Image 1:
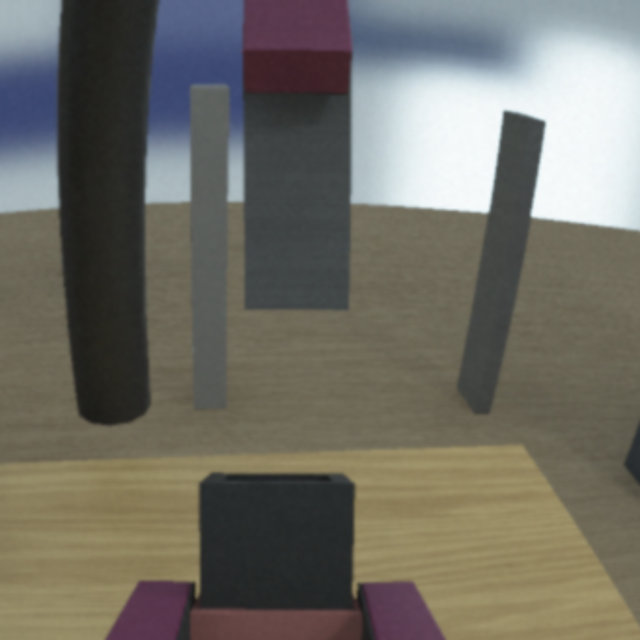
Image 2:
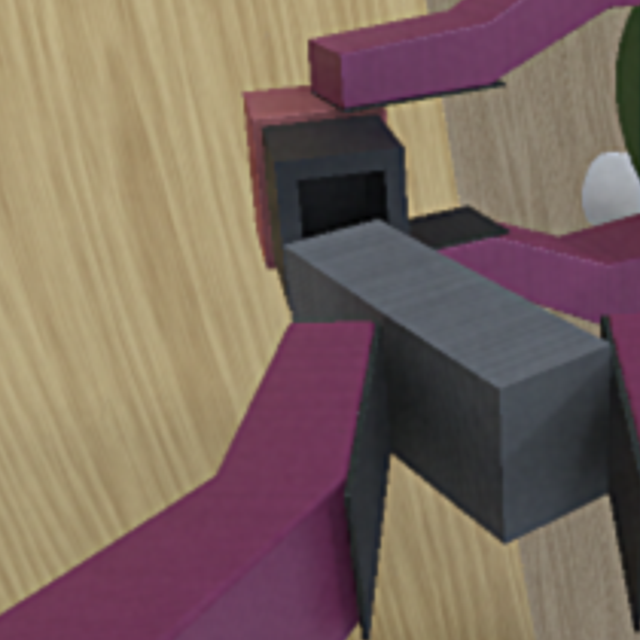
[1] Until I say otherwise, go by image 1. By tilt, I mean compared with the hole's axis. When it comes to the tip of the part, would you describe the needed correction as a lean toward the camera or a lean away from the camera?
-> Toward

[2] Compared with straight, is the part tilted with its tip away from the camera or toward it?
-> It's tilted with its tip away from the camera.

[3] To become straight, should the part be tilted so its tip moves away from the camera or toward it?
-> It should be tilted so its tip moves toward the camera.

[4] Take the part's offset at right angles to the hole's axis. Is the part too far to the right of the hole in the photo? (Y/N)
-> Y

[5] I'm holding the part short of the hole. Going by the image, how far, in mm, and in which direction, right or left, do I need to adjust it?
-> 3.3 mm, left

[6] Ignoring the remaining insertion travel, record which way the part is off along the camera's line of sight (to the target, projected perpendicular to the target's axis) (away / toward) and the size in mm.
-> Away, 6.5 mm
